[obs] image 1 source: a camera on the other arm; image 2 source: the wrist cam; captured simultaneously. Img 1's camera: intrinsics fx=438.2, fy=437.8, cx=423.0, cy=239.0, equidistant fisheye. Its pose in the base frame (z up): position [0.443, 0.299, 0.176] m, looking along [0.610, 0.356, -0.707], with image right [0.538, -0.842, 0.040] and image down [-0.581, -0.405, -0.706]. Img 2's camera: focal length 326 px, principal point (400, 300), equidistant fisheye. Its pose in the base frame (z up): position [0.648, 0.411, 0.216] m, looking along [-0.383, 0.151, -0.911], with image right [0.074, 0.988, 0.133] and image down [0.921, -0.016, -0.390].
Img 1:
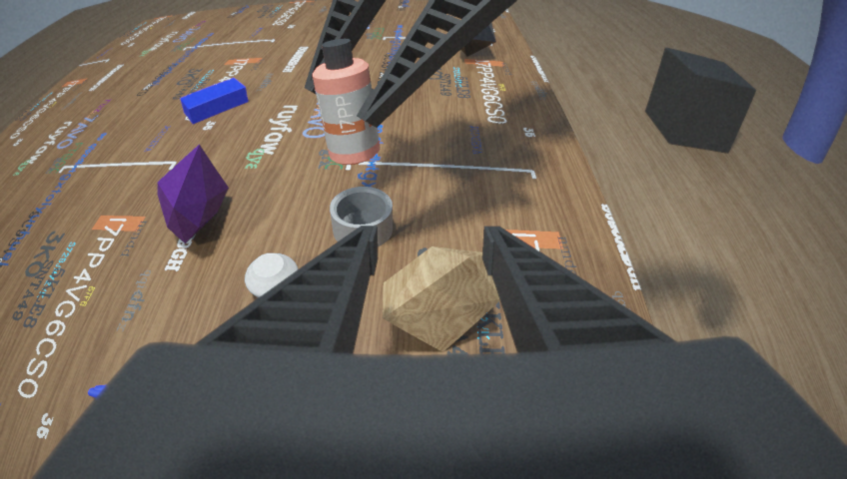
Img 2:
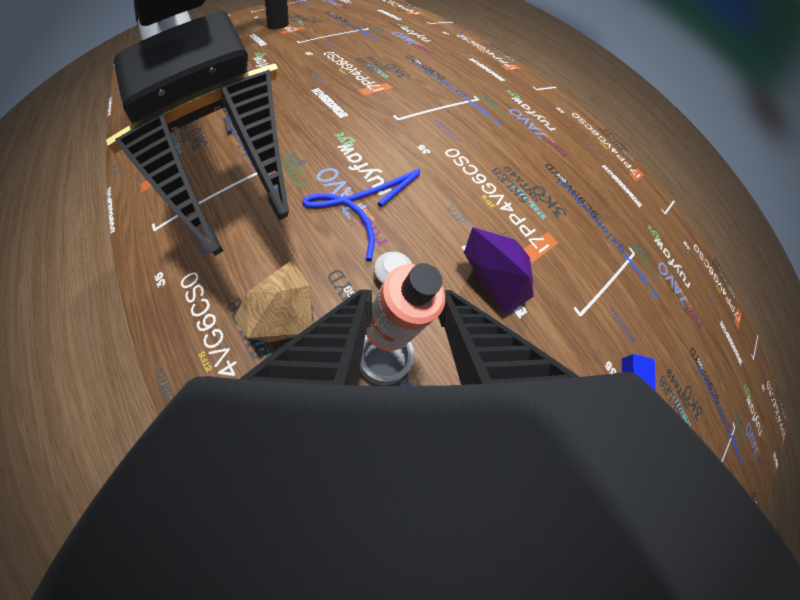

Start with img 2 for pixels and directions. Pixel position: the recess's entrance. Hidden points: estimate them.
(386, 353)
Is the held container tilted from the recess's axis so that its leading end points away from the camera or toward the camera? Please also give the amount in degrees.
toward, 3 degrees
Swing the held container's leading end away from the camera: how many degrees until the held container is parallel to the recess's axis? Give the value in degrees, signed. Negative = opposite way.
+3
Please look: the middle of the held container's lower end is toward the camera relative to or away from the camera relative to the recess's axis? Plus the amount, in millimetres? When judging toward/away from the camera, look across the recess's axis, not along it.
away, 3.5 mm
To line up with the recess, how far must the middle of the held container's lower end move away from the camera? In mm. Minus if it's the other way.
-3.5
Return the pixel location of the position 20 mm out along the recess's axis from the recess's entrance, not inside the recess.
(389, 346)
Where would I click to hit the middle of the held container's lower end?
(387, 327)
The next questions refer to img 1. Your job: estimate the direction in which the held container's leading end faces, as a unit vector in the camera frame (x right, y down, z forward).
[0.08, 0.76, 0.65]
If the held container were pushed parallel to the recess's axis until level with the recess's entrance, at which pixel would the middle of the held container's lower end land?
(359, 211)
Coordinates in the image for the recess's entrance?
(361, 205)
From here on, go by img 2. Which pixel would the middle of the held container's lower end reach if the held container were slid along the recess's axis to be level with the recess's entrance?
(381, 346)
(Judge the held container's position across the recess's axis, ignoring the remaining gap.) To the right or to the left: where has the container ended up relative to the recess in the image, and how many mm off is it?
To the left, 4.3 mm
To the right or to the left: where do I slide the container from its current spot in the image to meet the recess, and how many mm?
To the right, 4.3 mm
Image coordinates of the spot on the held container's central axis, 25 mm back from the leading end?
(400, 312)
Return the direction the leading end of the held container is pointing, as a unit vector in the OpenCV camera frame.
[-0.27, 0.38, 0.88]
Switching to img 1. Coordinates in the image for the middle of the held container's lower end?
(355, 153)
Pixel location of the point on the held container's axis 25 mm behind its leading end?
(347, 111)
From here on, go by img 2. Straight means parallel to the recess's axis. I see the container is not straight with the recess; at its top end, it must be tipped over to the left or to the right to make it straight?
It must be tipped to the left.
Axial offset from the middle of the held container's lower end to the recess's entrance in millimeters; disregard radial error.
42.4 mm
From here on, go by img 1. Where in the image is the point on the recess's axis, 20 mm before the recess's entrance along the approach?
(359, 180)
